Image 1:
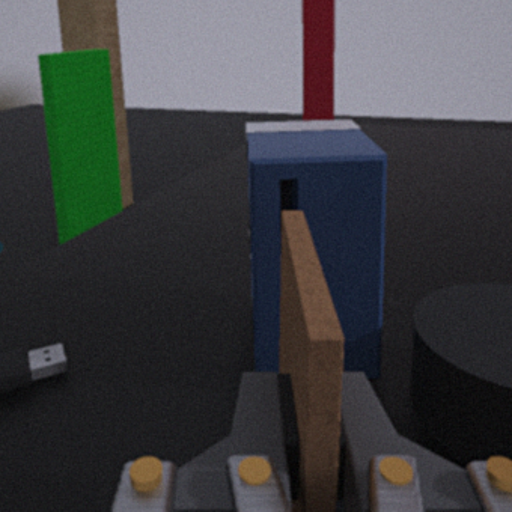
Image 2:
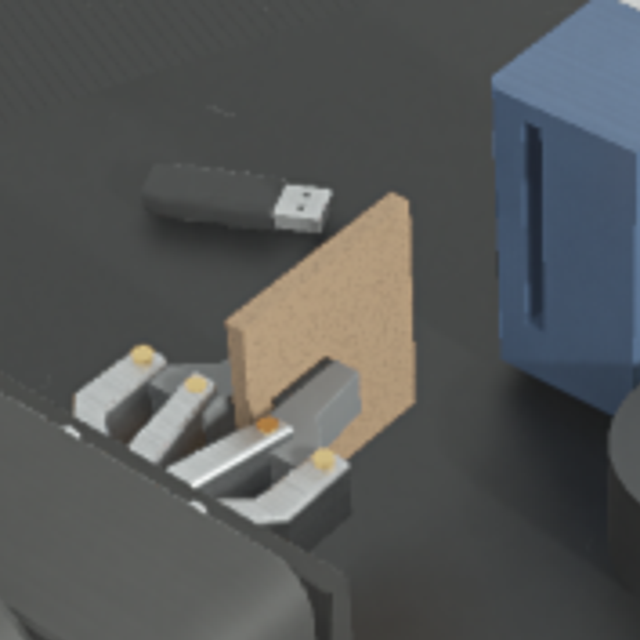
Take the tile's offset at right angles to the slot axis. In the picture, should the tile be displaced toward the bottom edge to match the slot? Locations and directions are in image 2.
Yes
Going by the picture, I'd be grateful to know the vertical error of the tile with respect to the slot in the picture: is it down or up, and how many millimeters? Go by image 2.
Up, 5.8 mm
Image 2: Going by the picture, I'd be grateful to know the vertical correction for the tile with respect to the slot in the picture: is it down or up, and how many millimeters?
Down, 5.8 mm
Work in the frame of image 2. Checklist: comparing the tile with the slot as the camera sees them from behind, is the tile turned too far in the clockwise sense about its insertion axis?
Yes
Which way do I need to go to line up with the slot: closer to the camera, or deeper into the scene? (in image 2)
Deeper into the scene.
